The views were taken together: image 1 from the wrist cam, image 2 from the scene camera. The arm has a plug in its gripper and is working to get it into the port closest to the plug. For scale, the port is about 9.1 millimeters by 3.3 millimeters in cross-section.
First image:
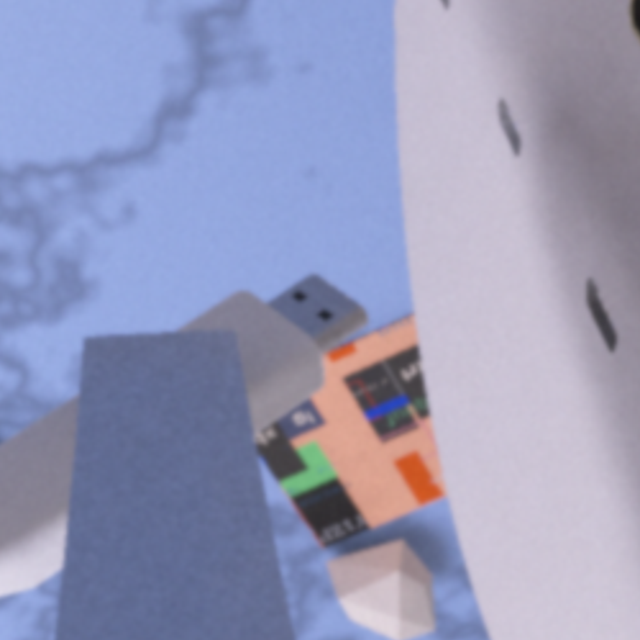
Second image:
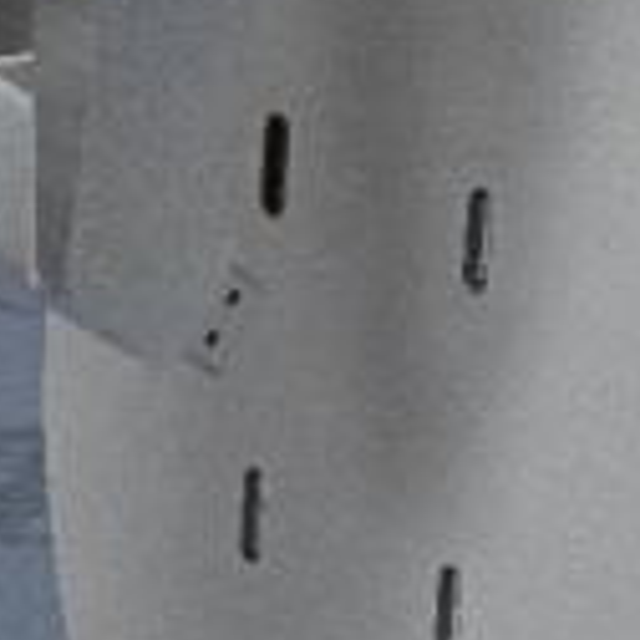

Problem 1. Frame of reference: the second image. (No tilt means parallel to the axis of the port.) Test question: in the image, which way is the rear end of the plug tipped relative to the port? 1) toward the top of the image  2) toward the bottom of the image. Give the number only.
1
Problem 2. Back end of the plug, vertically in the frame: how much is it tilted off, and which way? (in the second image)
26°, up
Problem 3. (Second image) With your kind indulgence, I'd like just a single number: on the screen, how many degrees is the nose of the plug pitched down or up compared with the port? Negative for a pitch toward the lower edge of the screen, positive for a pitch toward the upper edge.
-26°
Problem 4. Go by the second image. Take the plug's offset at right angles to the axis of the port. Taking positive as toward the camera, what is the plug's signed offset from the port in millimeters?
-2.0 mm
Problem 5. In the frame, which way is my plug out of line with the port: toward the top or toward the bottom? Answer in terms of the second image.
bottom
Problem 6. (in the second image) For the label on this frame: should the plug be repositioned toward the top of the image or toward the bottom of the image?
Top
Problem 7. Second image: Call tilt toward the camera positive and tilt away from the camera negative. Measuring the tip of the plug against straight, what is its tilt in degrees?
-19°
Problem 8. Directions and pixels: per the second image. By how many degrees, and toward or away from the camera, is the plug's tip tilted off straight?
19 degrees, away from the camera.
